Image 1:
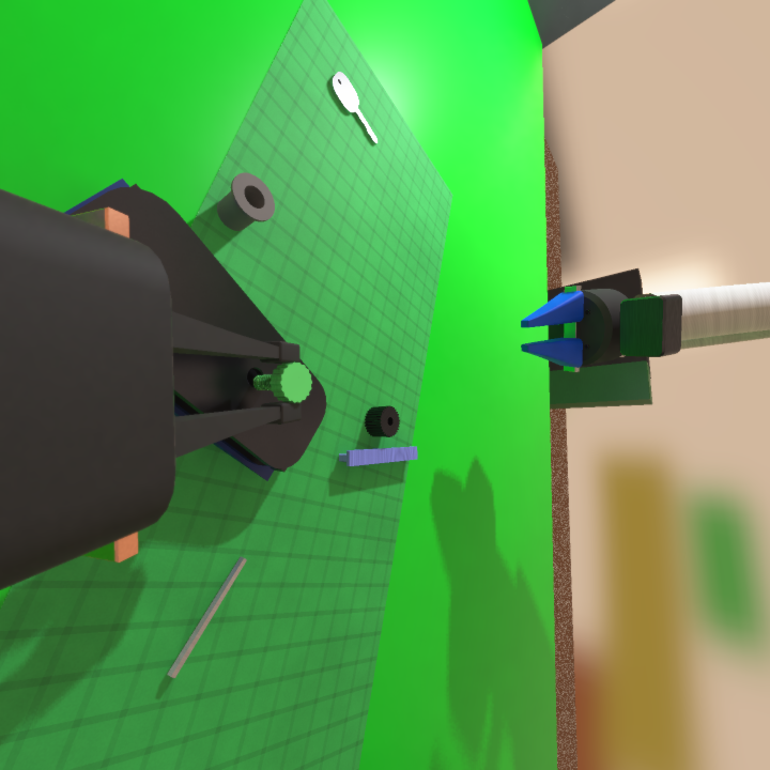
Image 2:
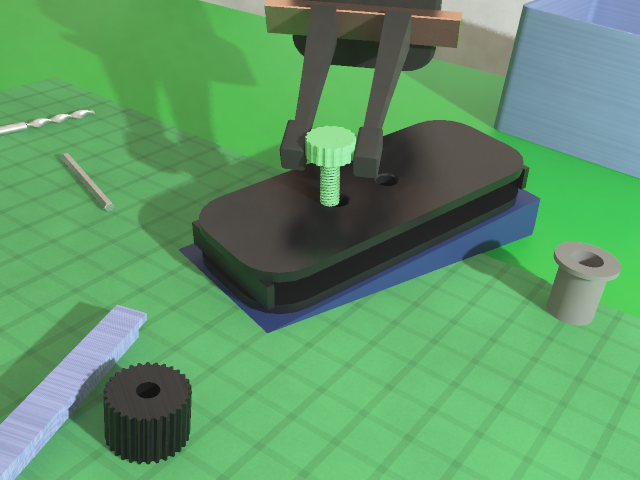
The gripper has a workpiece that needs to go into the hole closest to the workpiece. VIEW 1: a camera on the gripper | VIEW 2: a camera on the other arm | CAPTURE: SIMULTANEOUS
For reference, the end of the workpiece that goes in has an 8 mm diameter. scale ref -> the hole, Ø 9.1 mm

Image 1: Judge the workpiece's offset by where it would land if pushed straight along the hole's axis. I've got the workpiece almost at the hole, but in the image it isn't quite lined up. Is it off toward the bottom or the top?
bottom
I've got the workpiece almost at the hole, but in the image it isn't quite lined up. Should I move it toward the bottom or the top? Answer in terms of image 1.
top
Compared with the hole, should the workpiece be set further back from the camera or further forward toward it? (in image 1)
Further forward
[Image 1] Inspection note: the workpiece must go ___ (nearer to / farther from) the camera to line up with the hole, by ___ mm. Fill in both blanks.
Nearer to, 2.1 mm
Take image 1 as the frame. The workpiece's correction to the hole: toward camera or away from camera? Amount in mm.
Toward camera, 2.1 mm.
